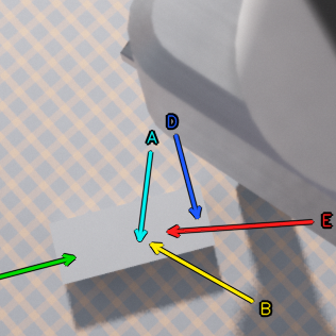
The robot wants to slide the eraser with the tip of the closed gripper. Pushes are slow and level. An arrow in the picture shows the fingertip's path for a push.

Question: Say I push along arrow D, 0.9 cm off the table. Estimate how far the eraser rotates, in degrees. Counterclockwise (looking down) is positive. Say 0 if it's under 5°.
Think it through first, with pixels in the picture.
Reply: The push goes from (176, 135) to (197, 216).
In the picture, it goes mostly down.
The center of mass is at (133, 234).
The push's line passes right of the center of mass.
Pushing down, right of the center of mass, turns it clockwise.
Answer: -27
